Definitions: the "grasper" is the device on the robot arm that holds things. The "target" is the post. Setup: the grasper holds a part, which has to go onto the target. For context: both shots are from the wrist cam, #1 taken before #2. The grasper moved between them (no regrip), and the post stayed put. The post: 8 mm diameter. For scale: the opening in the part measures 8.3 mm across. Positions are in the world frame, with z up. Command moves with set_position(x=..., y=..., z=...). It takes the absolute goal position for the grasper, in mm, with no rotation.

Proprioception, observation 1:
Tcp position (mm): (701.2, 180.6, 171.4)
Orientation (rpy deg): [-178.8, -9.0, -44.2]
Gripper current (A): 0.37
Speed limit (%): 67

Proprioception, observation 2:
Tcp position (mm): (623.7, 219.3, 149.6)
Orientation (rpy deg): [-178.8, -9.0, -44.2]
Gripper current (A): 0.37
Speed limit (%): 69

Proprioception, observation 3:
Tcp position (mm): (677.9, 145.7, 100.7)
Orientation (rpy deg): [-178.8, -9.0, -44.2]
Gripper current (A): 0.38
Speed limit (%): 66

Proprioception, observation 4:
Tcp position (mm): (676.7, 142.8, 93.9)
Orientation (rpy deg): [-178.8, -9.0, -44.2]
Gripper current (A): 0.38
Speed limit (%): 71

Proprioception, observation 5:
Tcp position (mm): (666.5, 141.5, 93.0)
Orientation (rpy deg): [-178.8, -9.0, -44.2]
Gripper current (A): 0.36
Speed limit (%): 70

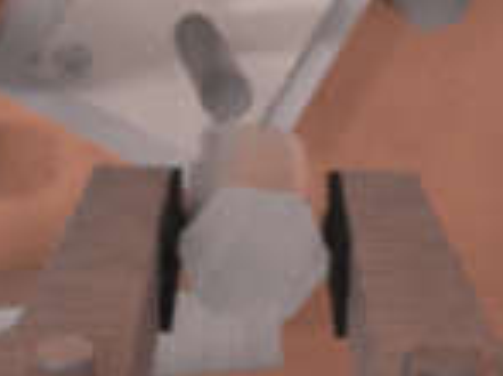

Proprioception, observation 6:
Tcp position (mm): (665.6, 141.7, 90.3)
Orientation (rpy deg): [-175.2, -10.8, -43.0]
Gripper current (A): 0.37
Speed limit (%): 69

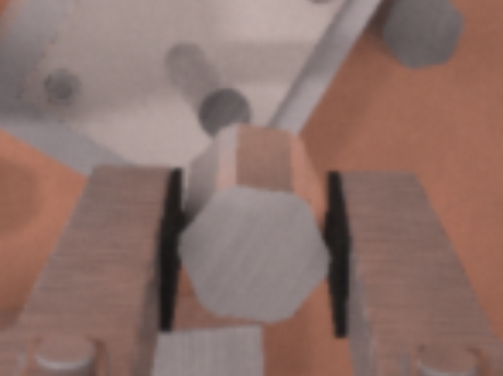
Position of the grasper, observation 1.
(701.2, 180.6, 171.4)
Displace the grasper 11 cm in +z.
set_position(x=665.6, y=141.7, z=200.3)
